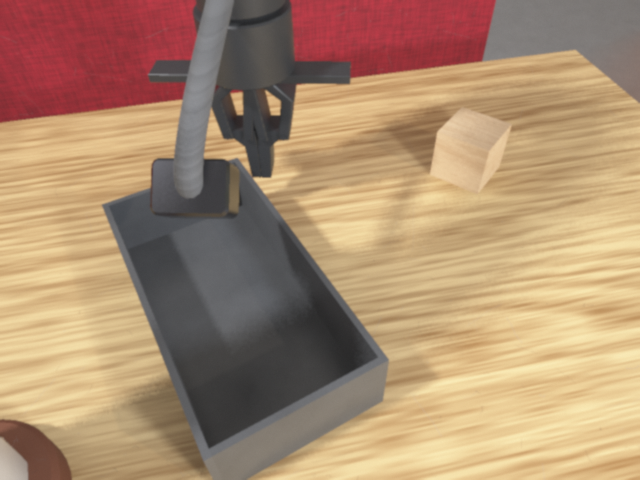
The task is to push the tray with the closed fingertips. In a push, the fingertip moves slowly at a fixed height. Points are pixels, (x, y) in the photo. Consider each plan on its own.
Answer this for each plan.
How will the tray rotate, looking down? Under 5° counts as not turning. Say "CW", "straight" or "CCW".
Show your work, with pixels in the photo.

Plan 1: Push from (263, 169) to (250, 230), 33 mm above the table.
Center of mass: (232, 301)
Looking along the push, its line passes 6 mm left of the center of mass.
The fingertip meets that side 57° from head-on, so it slides along it, and the force ends up right of the center of mass.
That turns it counterclockwise.
Answer: CCW

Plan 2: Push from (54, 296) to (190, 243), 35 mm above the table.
Center of mass: (232, 301)
Looking along the push, its line passes 46 mm left of the center of mass.
Pushing on the left turns it clockwise.
Answer: CW

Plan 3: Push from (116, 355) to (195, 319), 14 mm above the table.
Center of mass: (232, 301)
Looking along the push, its line passes 1 mm left of the center of mass.
That leaves almost no lever to turn it.
Answer: straight
